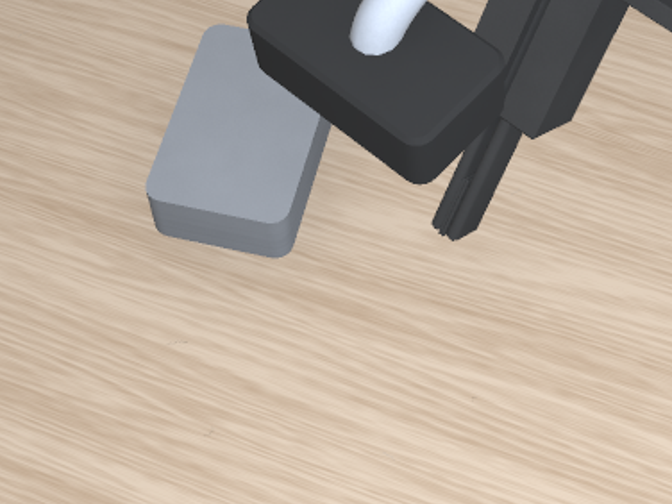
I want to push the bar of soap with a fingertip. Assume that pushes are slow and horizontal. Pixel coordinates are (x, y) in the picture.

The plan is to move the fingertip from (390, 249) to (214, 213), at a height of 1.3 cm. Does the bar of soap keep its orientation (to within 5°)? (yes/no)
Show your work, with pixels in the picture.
In the picture, it goes mostly left.
The center of mass is at (247, 138).
The push's line passes below the center of mass.
Pushing left, below the center of mass, turns it clockwise.
Answer: no
